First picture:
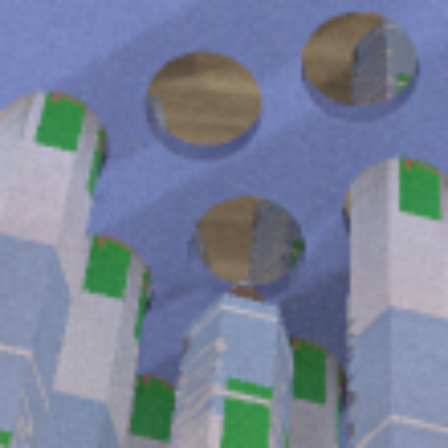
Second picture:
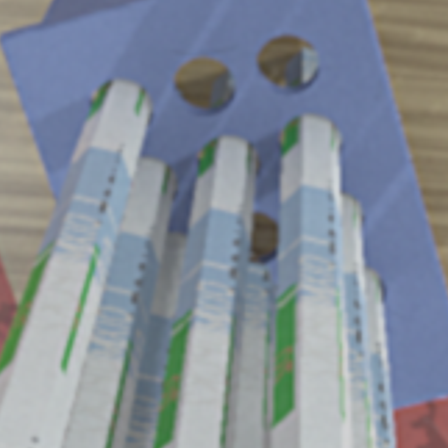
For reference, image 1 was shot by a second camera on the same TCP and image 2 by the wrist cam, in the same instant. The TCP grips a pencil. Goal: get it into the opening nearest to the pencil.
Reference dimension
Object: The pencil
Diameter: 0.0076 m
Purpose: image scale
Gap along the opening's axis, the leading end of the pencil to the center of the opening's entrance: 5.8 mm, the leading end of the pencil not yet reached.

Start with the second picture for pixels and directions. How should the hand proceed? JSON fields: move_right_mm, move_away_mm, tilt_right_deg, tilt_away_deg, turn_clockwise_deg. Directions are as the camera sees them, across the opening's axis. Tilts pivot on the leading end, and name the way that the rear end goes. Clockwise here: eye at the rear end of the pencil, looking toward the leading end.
{"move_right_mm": 0.0, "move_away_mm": 0.1, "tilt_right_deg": 0, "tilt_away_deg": 0, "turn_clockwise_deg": 0}
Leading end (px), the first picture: (244, 285)
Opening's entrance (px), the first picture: (247, 250)
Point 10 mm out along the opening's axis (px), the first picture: (242, 308)
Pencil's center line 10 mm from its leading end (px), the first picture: (238, 346)
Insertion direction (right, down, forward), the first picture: [0.01, -0.32, 0.95]
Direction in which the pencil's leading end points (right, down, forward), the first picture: [0.01, -0.32, 0.95]
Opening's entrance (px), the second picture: (252, 239)
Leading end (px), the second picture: (250, 255)
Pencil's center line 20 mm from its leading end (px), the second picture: (246, 322)
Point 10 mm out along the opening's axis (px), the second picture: (249, 269)
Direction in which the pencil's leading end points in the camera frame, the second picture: [-0.01, -0.32, 0.95]
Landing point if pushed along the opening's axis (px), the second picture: (252, 238)
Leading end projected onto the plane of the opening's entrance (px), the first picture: (247, 251)
